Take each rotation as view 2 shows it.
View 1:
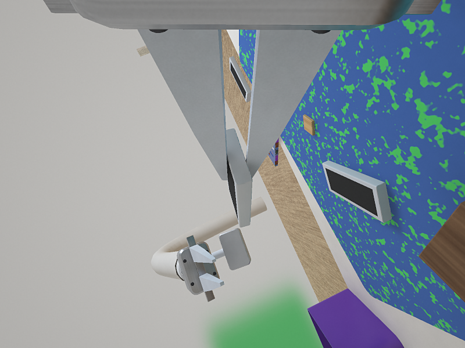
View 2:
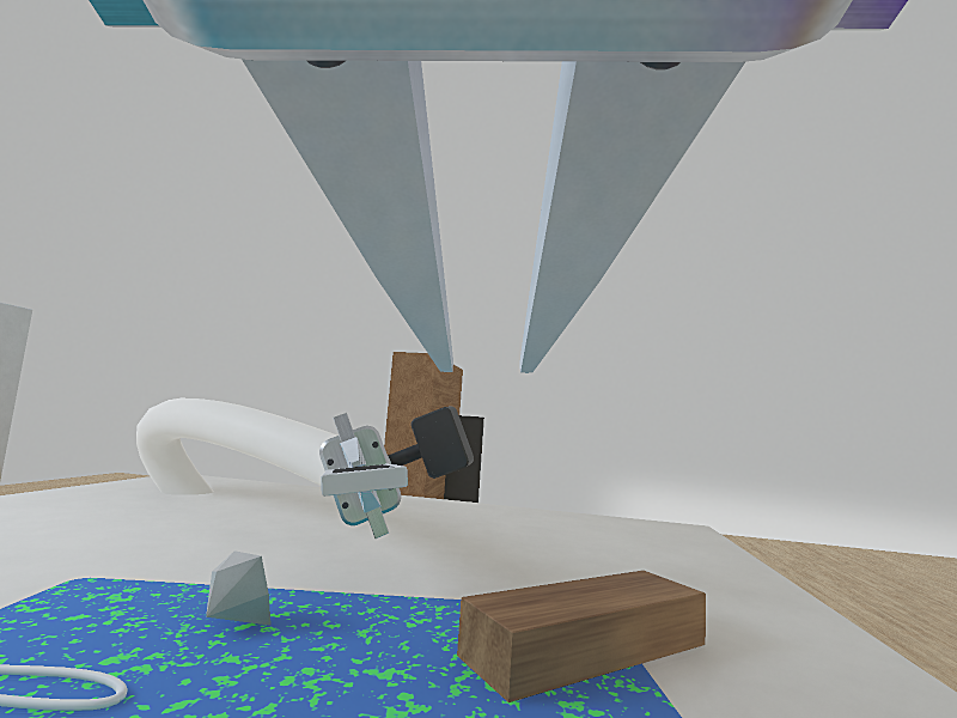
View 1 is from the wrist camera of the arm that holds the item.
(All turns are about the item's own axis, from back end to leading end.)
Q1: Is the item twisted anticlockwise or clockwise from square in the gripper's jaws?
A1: Clockwise
